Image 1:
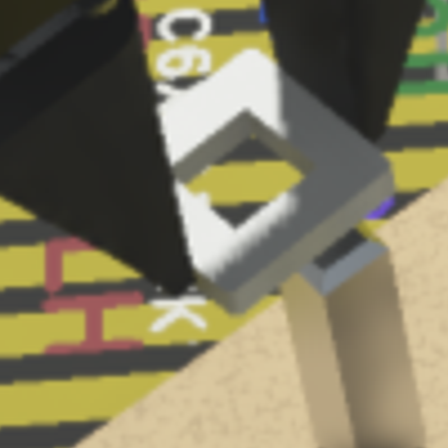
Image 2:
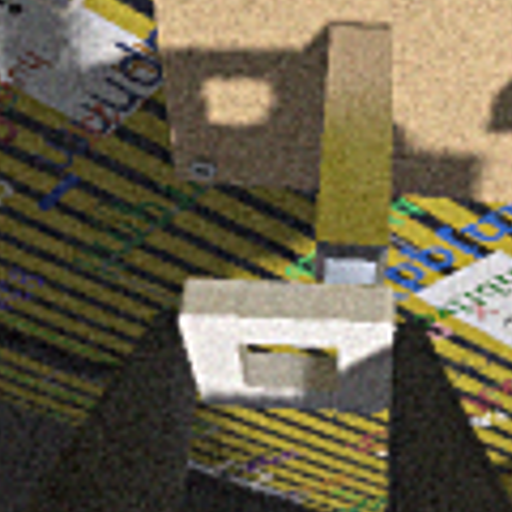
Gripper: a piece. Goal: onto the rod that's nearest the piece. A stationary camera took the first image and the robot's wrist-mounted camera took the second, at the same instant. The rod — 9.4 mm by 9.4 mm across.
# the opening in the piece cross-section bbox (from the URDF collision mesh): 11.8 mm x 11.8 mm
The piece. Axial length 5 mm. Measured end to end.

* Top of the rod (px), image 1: (328, 238)
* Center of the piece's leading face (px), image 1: (246, 195)
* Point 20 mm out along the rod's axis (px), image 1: (305, 130)
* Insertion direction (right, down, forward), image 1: [0.03, 0.62, 0.79]
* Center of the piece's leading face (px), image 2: (292, 331)
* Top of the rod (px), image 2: (349, 273)
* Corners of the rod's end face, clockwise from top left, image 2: (326, 258), (376, 262), (372, 287), (324, 284)
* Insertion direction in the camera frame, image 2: [0.04, -0.84, 0.54]
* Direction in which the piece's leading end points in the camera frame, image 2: [0.04, -0.84, 0.54]
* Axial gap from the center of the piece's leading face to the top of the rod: 11 mm
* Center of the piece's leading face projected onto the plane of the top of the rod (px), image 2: (298, 254)
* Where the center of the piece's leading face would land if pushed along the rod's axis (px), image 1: (260, 253)

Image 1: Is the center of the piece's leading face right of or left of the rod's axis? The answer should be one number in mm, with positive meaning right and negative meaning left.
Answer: -8

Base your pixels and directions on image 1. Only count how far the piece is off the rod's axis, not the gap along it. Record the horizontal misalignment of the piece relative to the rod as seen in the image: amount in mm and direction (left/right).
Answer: 8 mm left

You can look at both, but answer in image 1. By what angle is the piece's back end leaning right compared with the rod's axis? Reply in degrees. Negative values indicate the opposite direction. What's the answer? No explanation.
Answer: 0

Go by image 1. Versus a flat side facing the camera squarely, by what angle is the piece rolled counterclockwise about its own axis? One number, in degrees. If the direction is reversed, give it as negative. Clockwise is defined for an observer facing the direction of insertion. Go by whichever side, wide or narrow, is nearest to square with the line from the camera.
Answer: 31

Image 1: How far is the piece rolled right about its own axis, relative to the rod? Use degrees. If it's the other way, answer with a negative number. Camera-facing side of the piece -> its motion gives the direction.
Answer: 3

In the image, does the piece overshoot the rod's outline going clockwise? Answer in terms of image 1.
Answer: No.

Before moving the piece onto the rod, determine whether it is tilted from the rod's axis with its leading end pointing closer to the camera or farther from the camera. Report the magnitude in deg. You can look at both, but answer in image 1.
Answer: 0°

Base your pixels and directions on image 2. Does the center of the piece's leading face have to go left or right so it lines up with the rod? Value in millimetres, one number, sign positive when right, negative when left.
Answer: 7

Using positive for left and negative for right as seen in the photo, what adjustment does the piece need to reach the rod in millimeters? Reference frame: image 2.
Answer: -7 mm
